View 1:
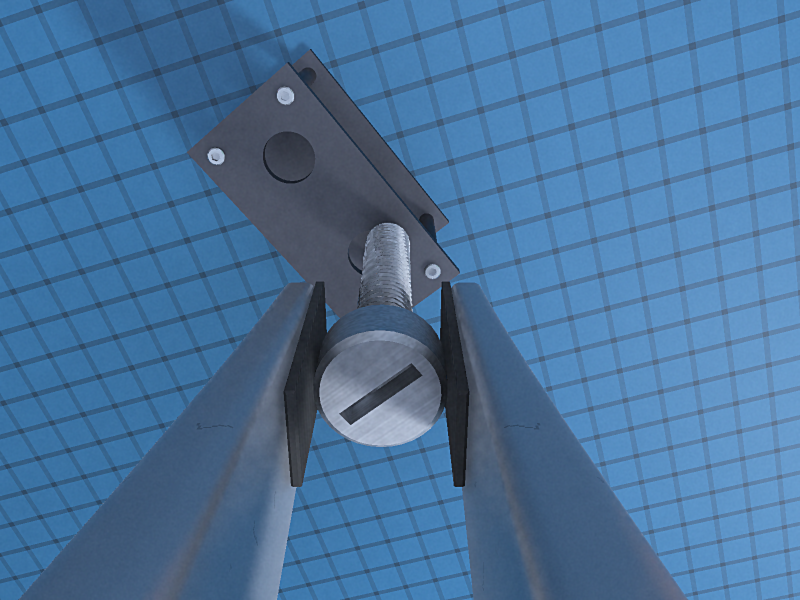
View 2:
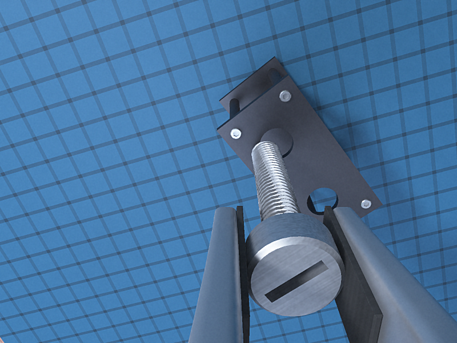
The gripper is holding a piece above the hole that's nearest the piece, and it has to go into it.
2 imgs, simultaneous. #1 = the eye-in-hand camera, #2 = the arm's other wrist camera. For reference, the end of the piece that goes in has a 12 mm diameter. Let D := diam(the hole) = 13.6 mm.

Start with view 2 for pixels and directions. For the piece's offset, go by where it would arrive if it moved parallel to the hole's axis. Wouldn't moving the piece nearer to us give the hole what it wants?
Yes
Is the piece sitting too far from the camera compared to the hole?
Yes
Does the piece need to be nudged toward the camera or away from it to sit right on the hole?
Toward it
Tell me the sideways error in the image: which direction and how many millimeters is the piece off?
Left, 5.2 mm
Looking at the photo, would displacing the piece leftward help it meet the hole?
No
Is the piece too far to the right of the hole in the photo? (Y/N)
N
